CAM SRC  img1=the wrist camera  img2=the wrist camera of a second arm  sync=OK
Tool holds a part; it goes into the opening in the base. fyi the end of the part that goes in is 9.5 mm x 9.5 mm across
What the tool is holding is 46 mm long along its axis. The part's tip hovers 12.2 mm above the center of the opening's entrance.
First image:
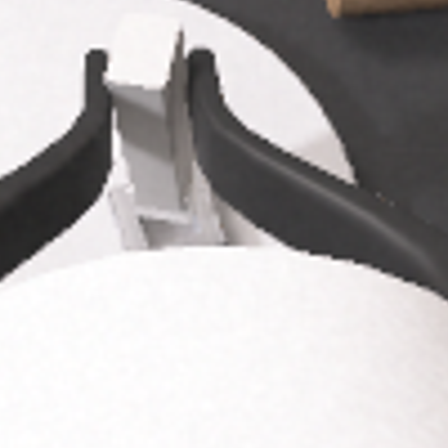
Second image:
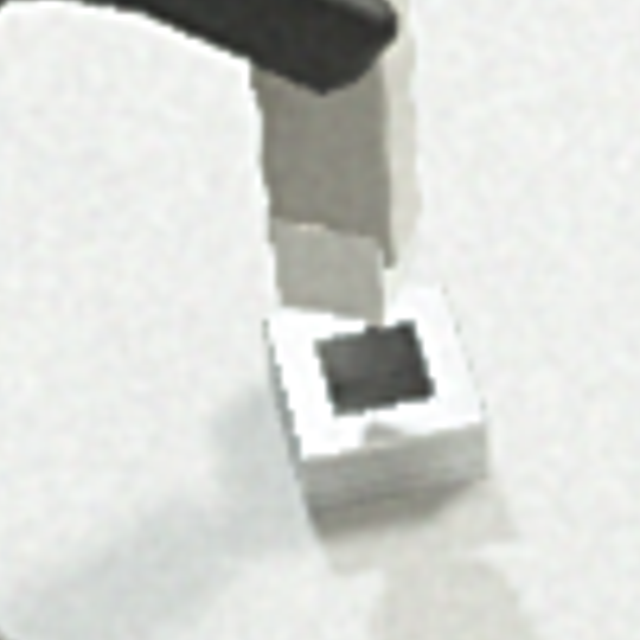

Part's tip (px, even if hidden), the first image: (169, 194)
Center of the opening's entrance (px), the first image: (166, 215)
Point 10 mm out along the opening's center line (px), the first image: (166, 190)
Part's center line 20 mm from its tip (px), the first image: (159, 139)
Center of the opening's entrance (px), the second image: (374, 368)
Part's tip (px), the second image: (349, 281)
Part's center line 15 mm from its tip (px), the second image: (339, 152)
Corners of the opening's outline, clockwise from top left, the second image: (308, 338), (414, 317), (440, 399), (333, 421)
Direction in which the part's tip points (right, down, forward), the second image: [0.03, 0.70, 0.71]
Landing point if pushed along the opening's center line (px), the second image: (354, 371)
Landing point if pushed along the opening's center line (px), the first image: (169, 225)
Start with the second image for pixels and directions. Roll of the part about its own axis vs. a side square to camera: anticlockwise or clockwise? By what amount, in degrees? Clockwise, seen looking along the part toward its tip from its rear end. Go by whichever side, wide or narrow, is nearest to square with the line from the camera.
21.4° clockwise
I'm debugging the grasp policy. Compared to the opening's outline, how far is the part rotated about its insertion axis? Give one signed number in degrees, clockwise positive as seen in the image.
31.2°
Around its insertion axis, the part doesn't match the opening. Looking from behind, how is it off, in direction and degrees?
Clockwise by 31.2°
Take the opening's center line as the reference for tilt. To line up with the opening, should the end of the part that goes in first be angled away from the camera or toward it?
away
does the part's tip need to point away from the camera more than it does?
yes
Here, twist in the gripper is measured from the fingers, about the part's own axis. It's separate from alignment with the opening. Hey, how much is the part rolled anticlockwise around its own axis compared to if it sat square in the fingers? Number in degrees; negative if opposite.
-14.6
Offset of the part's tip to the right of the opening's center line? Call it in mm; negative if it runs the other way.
-2
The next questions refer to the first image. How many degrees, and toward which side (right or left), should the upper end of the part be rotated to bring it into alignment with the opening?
4.0° to the right
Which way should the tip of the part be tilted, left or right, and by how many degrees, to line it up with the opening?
Left, 4.0 degrees
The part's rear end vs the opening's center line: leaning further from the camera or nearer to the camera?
Nearer
